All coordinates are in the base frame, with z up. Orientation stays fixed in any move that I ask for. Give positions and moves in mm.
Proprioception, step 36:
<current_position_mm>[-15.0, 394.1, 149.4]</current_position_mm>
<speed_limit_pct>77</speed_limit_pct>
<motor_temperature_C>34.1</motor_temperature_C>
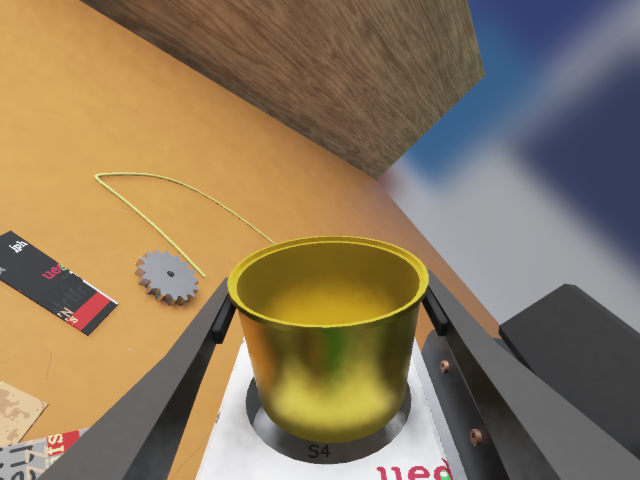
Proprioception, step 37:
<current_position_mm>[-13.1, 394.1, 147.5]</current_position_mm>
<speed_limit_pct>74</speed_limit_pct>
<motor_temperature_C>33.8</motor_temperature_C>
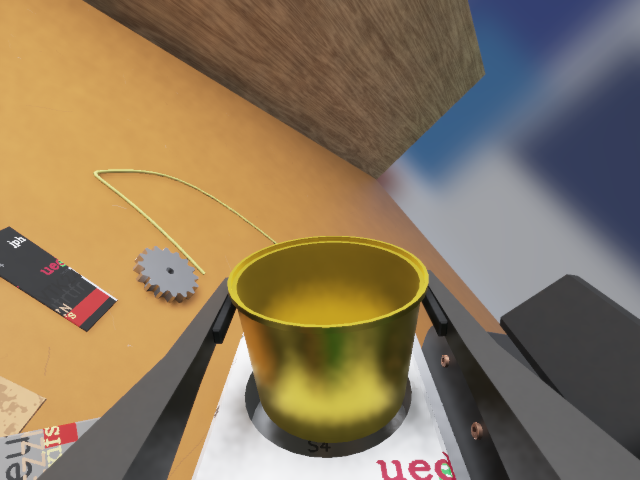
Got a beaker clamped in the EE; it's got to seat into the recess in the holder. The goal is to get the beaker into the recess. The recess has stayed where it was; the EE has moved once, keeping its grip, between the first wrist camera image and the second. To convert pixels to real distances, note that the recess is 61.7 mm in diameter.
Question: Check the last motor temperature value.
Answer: 33.8 C
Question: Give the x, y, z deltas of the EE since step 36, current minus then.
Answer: [1.9, 0.0, -1.9]
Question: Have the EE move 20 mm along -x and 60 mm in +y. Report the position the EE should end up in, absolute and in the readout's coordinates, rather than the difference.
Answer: [-33.1, 454.1, 147.5]
